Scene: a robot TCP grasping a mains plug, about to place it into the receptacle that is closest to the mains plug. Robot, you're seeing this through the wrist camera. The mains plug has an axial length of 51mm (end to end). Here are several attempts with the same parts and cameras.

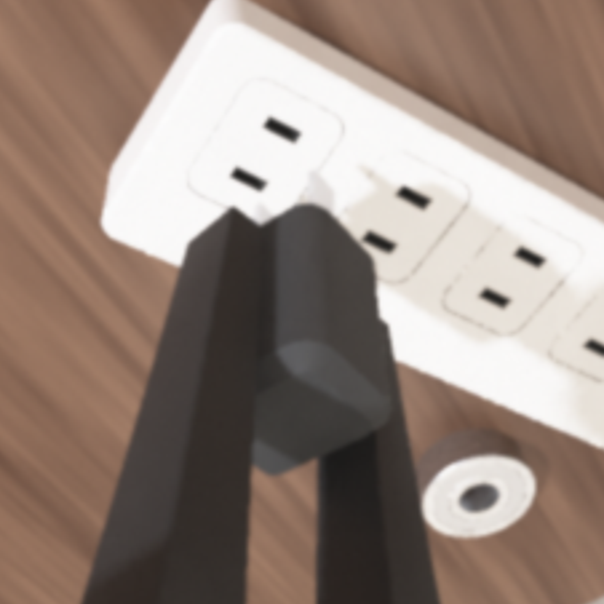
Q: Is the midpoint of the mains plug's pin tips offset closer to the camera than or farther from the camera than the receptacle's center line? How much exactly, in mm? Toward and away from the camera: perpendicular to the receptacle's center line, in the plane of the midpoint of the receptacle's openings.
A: farther, 3.9 mm

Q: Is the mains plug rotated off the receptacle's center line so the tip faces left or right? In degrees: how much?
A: right, 9°

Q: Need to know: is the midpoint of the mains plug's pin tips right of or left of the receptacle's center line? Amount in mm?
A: right, 3.8 mm

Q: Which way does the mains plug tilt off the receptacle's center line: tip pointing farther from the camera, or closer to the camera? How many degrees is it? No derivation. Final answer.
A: closer, 5°
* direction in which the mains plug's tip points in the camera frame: [0.02, -0.53, 0.85]

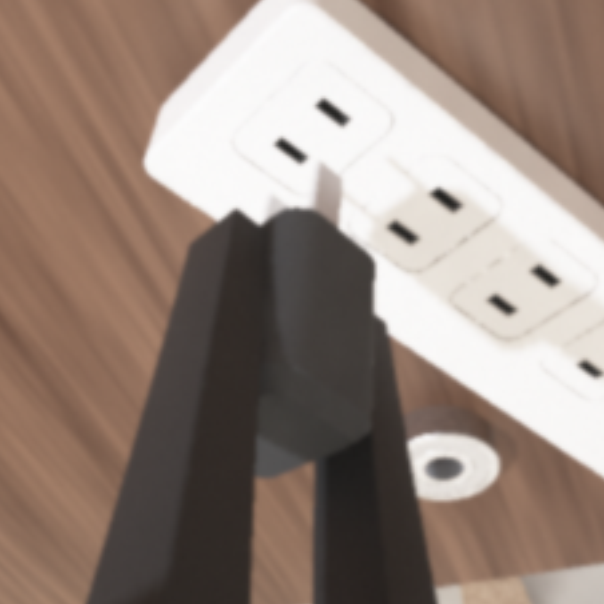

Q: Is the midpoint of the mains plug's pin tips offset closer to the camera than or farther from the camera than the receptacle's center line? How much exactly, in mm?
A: farther, 1.3 mm

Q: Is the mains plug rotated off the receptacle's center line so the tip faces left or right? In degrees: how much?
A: right, 4°

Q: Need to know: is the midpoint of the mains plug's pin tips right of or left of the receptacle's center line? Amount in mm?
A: left, 1.1 mm

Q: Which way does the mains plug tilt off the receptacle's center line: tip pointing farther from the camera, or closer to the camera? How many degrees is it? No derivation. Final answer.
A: closer, 5°
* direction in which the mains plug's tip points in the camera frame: [0.11, -0.62, 0.78]

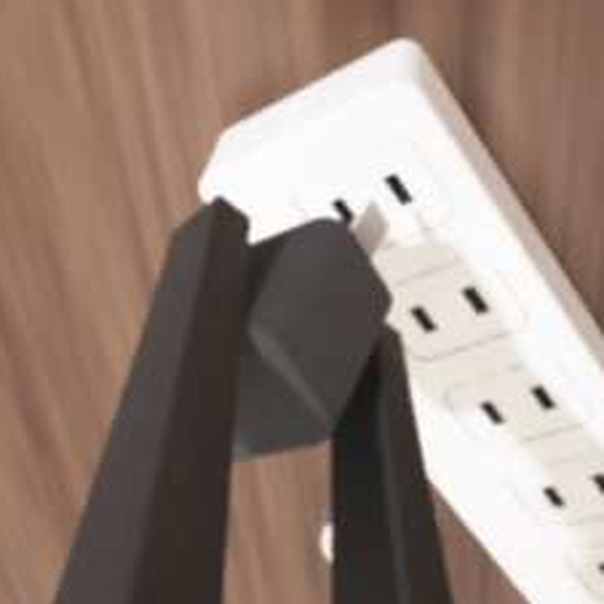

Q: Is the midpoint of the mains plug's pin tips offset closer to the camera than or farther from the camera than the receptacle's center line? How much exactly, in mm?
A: closer, 3.7 mm

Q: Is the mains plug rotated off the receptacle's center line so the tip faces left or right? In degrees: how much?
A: right, 15°

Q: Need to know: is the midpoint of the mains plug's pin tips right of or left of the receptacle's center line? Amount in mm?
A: left, 3.3 mm

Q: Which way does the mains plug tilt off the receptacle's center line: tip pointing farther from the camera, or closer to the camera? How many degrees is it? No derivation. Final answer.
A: farther, 3°
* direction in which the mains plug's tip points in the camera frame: [0.40, -0.40, 0.82]

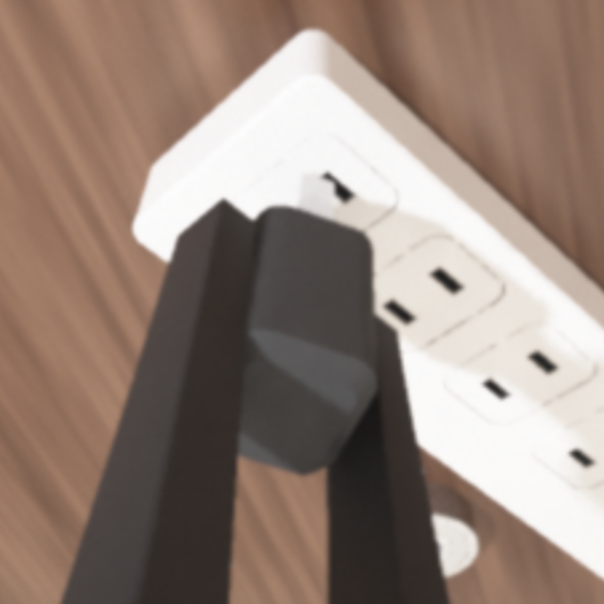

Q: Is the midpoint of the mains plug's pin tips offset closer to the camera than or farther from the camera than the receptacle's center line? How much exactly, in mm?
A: closer, 1.7 mm

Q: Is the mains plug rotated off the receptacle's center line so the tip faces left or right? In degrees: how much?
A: right, 3°

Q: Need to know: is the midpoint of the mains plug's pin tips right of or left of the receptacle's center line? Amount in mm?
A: left, 1.5 mm

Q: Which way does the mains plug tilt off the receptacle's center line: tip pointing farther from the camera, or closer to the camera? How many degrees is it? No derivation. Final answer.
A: farther, 3°
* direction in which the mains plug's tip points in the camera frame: [0.08, -0.47, 0.88]

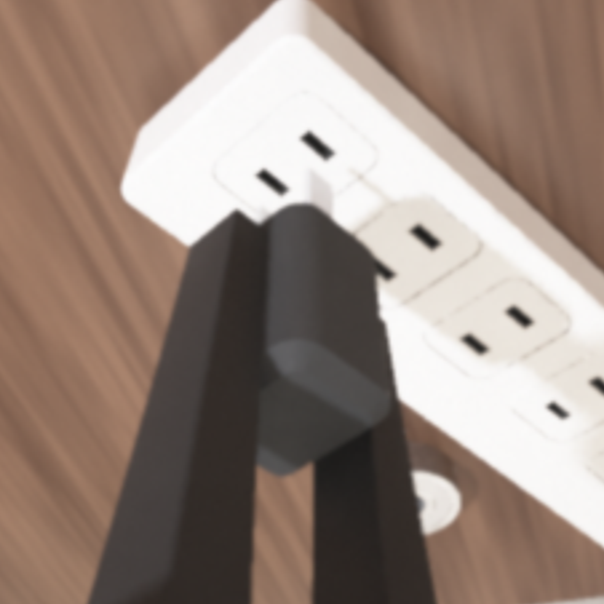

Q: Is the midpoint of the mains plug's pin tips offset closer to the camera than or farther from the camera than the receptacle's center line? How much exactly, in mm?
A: 0.0 mm

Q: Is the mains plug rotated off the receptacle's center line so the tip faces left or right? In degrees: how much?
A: 0°

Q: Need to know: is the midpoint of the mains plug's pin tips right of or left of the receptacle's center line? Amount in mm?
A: 0.0 mm

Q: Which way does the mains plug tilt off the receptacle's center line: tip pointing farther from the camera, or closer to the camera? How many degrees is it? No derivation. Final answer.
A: 0°
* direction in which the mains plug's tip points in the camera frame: [0.02, -0.53, 0.85]
